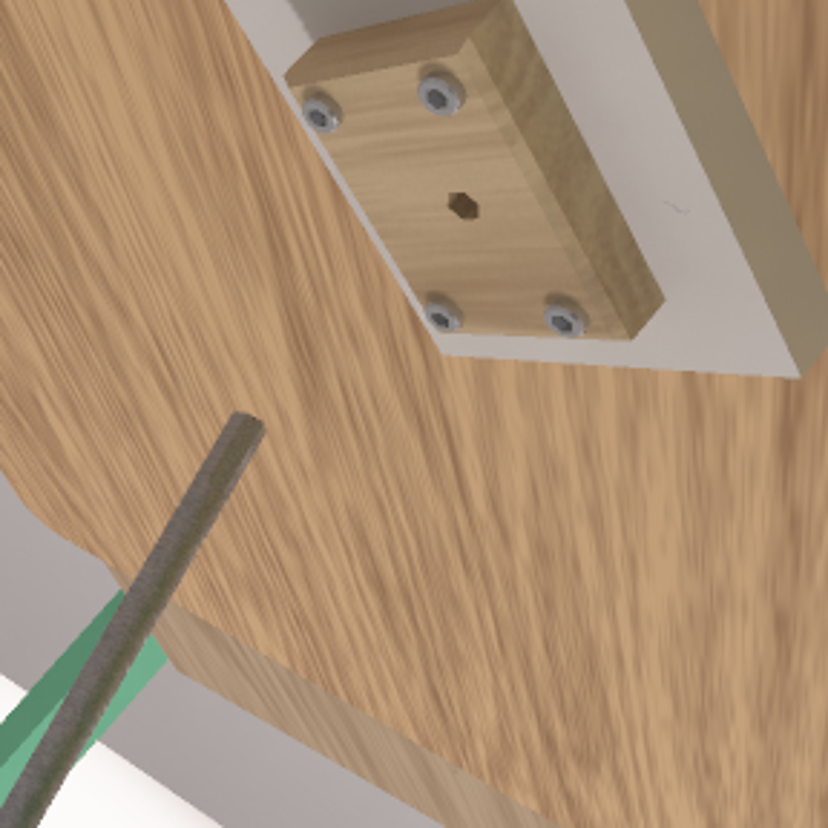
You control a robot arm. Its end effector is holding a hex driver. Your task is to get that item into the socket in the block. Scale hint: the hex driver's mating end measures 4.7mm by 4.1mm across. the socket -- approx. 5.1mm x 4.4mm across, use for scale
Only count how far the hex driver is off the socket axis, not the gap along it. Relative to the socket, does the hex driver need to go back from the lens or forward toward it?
Back from the lens, 1.3 mm.

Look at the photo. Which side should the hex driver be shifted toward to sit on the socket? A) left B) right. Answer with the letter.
B

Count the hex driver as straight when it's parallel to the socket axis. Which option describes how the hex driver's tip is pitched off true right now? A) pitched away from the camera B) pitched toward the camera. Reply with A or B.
B

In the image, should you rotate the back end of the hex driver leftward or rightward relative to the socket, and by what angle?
Leftward, 11°

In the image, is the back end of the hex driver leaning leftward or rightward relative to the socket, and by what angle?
Rightward, 11°
